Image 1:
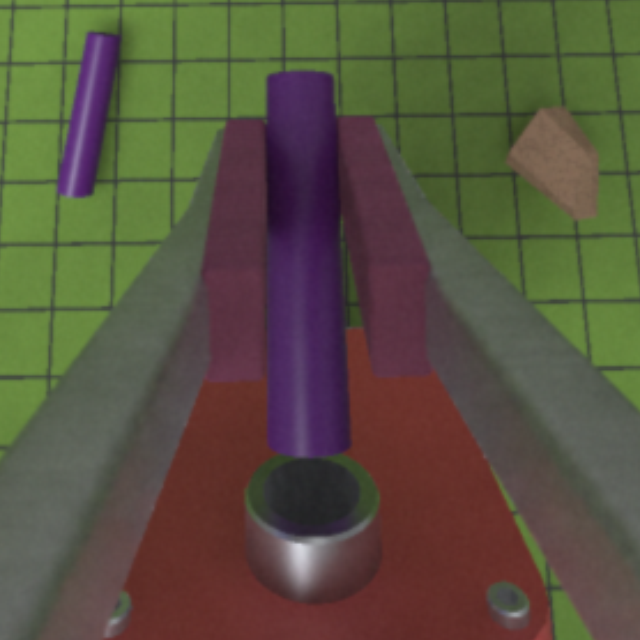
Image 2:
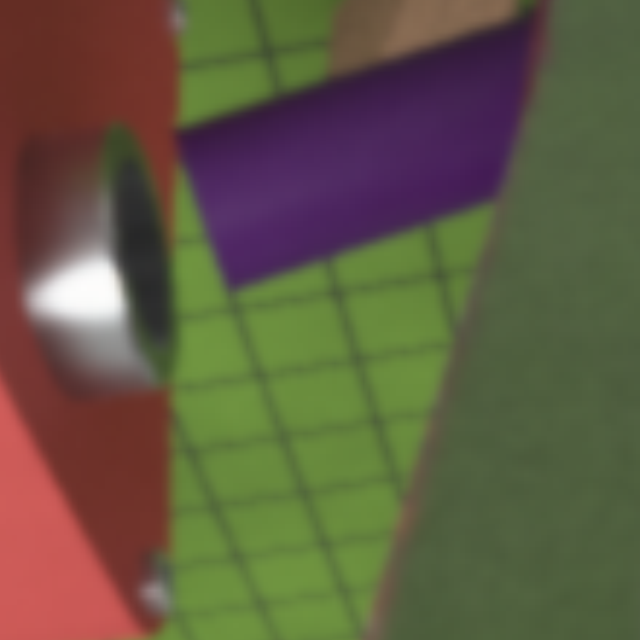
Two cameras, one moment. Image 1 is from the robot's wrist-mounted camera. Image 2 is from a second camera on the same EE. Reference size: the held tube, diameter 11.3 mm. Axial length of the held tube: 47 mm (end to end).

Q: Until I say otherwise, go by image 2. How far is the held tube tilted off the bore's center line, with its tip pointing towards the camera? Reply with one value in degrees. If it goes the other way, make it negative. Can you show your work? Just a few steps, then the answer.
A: If it were straight, the held tube would be seen about 79° from end-on
It's seen about 90° from end-on
Its tail end leans 90 - 79 = 11° away from the camera, so its tip points towards the camera
So: +11
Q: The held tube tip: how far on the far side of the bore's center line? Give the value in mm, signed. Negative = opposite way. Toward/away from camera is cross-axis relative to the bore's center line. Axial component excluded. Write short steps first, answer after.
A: Image 2: tip at (199, 212), bore at (145, 253)
Image 1: tip at (309, 442), bore at (311, 489)
Let g be the gap along the axis, d the offset away from image 2's camera, and s the offset downward in image 2
s ≈ -2.0 mm
In image 2 it looks 3.9 mm out along the axis: 0.98 g + 0.22 d = 3.9
In image 1 it looks -0.1 mm across the axis (right is positive): 0.67 d + 0.74 s = -0.1
Solving: g = 3.5 mm, d = 2.1 mm
So: +2.1
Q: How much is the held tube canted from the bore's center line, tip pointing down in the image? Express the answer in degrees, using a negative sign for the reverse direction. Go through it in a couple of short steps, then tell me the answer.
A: Tip at (199, 212)
20 mm back along its center line: (485, 115)
If it were straight, that would be at (501, 160)
The difference has a component of 48.0 px up in the image
At about 15.31 px/mm, that's 48.0 / 15.31 = 3.1 mm
Its tail end leans asin(3.1 / 20) = 9° that way, so its tip points down in the image
So: +9
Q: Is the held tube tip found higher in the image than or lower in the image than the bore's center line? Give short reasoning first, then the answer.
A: Tip at (199, 212), bore at (145, 253)
Gap along the axis ≈ 3.6 mm
Pushed straight in, it lands at (147, 221)
Its miss has a component of 31.8 px up in the image
Scale that way ≈ 15.58 px/mm
Offset = 31.8 / 15.58 = 2.0 mm
So: Higher
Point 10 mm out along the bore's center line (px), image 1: (309, 399)
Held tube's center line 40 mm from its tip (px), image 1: (301, 122)
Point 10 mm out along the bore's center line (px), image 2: (296, 228)
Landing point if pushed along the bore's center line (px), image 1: (310, 473)
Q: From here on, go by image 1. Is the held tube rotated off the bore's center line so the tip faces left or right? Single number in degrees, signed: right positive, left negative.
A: 0
